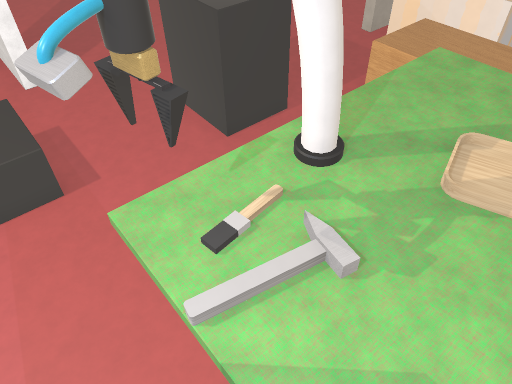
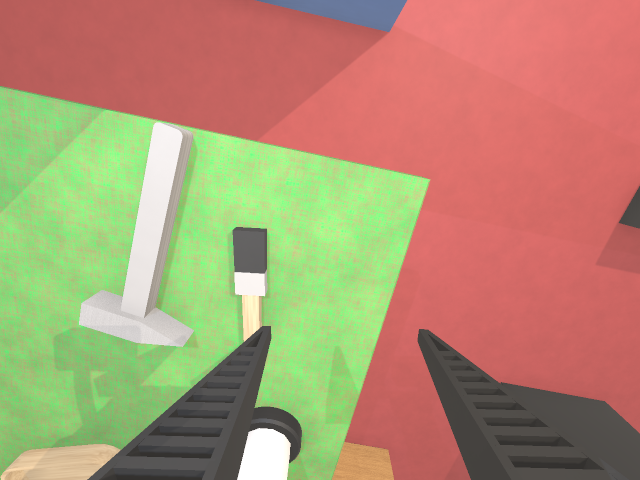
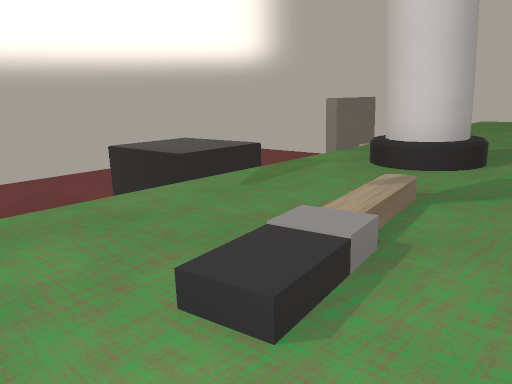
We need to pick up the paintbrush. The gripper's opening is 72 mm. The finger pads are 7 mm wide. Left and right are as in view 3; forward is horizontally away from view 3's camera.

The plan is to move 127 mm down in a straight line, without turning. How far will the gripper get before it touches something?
All the way
